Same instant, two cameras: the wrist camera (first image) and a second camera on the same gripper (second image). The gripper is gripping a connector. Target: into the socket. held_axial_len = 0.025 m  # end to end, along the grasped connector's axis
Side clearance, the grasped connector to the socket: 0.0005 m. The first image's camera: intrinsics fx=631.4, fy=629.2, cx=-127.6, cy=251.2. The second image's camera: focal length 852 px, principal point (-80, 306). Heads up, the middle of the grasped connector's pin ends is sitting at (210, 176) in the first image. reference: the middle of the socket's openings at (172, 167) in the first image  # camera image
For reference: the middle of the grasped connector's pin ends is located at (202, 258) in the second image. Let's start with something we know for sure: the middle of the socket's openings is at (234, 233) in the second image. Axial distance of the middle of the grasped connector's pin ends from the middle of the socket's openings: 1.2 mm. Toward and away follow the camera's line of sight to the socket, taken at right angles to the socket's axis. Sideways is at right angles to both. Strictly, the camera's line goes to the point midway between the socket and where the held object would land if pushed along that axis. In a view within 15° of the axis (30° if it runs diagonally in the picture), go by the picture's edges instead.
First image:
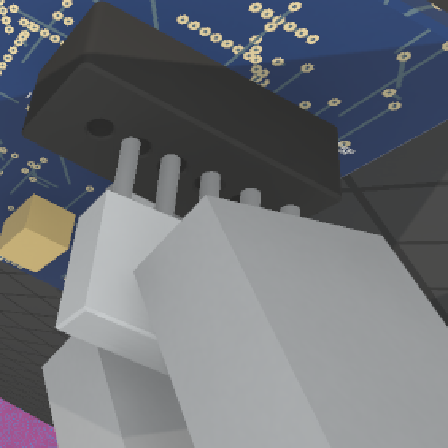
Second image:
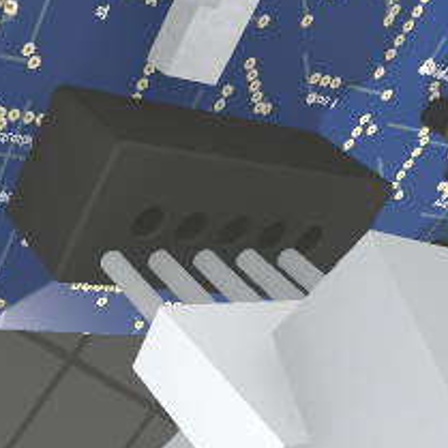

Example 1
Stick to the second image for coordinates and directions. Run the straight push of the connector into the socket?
Not yet. Roll the connector 6° clockwise, as seen from its tail end. Move the connector 4 mm up in the image and 2 mm away from the camera. Then slide it straight in.
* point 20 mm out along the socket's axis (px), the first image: (156, 308)
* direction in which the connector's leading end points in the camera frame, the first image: [0.33, -0.81, 0.48]
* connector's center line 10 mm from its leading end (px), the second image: (270, 324)
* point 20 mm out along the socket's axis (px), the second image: (389, 375)
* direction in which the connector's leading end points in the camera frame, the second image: [-0.33, -0.60, 0.73]
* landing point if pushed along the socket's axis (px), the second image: (195, 251)
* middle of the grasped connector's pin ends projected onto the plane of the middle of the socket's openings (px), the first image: (211, 169)
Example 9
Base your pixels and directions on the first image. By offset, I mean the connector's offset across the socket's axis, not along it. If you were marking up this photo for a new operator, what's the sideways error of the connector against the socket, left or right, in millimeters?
Right, 4 mm
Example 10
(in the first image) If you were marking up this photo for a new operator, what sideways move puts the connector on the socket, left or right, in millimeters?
Left, 4 mm
